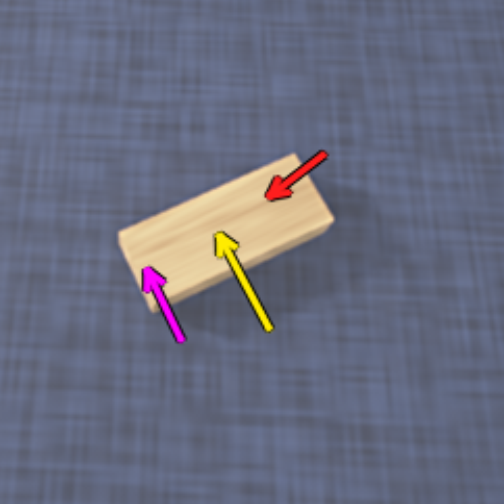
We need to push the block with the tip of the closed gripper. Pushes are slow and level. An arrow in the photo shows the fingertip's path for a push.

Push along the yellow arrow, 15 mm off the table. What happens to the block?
It slides, and turns clockwise by about 20° (seen from above).
